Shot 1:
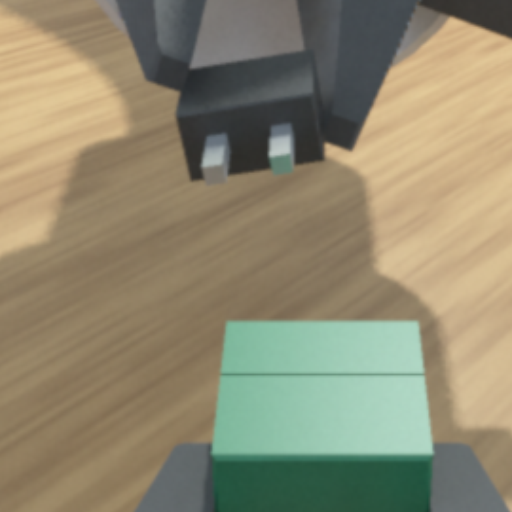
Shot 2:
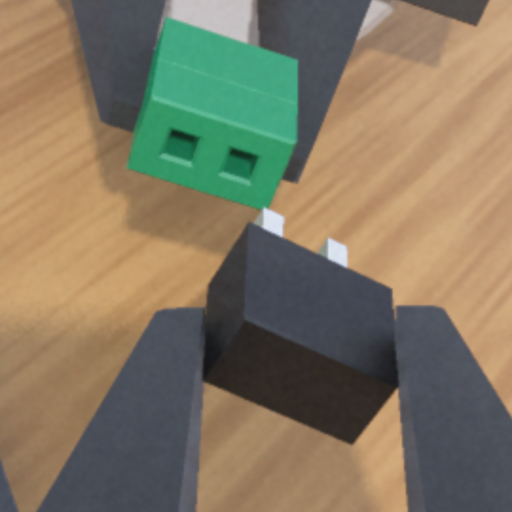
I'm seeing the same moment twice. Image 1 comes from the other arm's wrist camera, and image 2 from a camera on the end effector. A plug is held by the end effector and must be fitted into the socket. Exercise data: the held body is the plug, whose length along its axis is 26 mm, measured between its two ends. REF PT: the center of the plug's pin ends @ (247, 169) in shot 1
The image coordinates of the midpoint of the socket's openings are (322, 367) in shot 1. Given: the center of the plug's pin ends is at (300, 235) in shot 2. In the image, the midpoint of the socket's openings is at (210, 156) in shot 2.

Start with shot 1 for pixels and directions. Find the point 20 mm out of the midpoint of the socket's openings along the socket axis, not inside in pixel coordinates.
(322, 276)
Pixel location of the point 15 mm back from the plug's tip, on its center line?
(252, 121)
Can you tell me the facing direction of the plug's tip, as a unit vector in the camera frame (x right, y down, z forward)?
[0.01, 0.53, -0.85]
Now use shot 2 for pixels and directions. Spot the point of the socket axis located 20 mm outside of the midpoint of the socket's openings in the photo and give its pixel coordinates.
(201, 242)
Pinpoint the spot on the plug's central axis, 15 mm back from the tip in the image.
(300, 317)
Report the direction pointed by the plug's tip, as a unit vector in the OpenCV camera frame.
[0.01, -0.59, 0.81]
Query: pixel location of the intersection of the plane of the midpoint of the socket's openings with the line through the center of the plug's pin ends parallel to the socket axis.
(300, 114)
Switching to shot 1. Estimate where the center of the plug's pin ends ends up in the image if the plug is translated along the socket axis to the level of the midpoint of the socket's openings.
(235, 284)
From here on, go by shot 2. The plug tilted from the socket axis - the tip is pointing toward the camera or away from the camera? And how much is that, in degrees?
0°
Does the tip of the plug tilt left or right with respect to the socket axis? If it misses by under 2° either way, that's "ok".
ok
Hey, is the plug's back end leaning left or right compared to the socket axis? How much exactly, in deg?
0°
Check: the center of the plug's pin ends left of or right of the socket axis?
Right
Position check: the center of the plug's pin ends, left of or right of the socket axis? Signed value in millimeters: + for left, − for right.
-11
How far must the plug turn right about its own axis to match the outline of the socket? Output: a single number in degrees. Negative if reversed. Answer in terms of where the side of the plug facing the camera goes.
-9
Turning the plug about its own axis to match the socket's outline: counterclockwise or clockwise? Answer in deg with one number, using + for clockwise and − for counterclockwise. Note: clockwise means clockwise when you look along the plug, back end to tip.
-9
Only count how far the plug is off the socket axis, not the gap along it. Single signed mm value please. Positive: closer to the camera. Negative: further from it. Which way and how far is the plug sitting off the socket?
7
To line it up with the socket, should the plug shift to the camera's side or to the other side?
the other side
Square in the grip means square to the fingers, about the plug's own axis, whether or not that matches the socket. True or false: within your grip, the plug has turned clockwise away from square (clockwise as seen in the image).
True
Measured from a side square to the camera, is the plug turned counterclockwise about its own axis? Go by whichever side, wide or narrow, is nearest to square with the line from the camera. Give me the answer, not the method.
No
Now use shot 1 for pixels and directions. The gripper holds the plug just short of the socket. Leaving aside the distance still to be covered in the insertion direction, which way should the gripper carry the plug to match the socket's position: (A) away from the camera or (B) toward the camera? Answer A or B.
A
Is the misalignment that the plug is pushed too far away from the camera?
No
